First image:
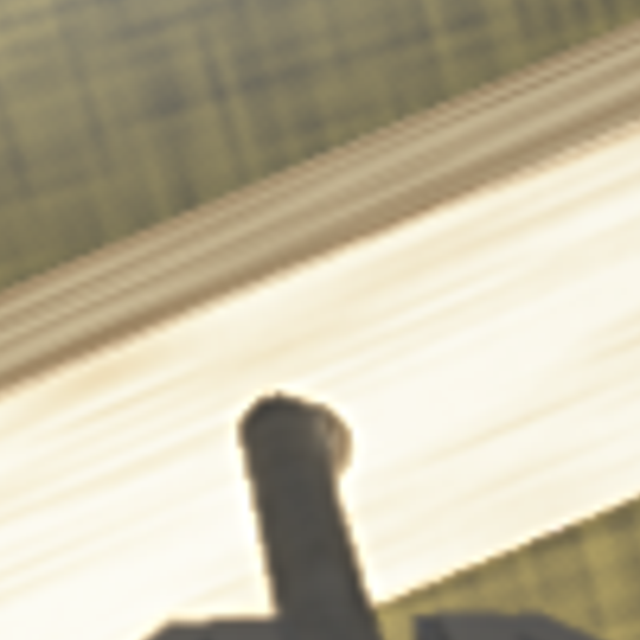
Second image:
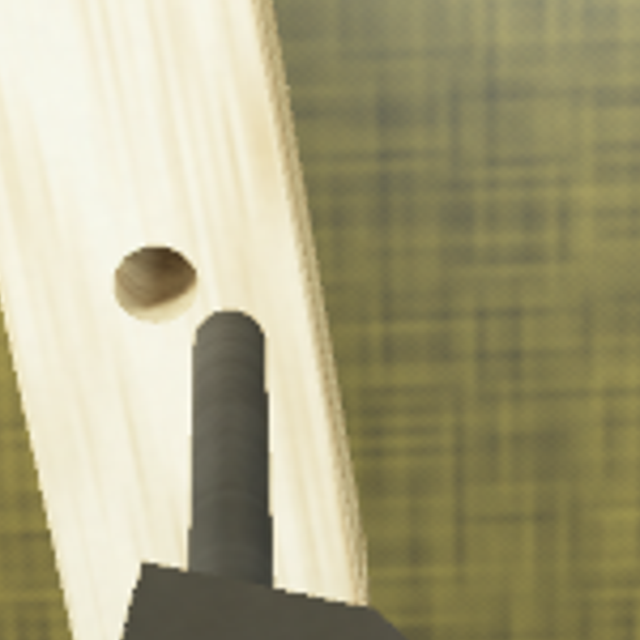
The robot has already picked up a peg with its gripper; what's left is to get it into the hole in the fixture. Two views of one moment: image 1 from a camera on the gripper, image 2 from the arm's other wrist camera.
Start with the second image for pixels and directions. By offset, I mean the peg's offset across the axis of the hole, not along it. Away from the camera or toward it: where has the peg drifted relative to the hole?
Toward it
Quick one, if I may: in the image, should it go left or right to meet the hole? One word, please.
left
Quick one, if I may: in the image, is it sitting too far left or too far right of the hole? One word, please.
right
